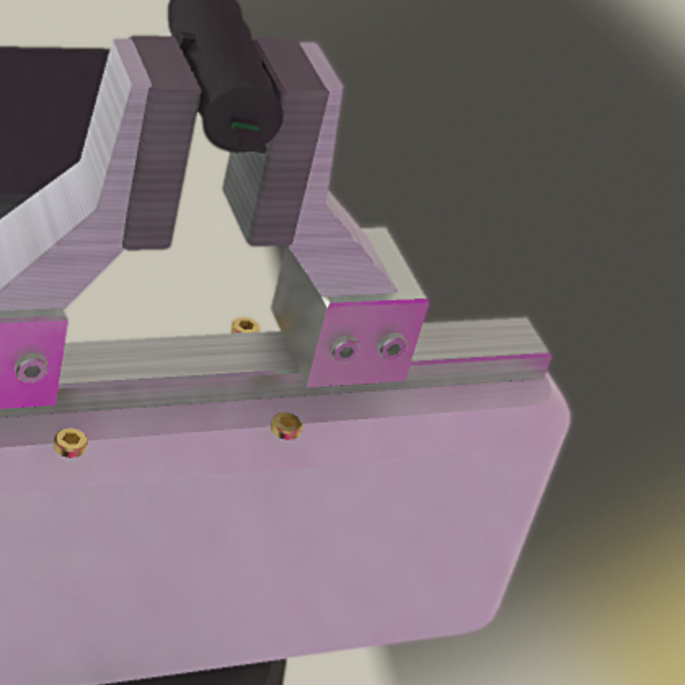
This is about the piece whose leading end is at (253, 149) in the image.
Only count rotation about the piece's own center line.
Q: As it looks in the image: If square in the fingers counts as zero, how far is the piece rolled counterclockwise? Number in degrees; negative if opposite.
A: -9
